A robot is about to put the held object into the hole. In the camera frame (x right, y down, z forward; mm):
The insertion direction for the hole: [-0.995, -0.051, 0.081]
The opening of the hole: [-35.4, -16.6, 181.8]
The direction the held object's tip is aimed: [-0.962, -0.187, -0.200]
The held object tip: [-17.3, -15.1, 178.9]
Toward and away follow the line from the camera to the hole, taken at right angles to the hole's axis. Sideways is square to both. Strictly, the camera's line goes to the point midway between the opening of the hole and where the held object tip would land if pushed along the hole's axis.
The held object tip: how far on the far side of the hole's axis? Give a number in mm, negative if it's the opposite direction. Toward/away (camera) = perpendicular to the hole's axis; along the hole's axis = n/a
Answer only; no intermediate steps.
-1.5

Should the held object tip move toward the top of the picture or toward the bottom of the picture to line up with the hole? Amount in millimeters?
0.4 mm up

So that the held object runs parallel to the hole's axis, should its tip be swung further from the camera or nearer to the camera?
Further

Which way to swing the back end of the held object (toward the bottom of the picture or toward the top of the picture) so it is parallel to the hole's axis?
Up
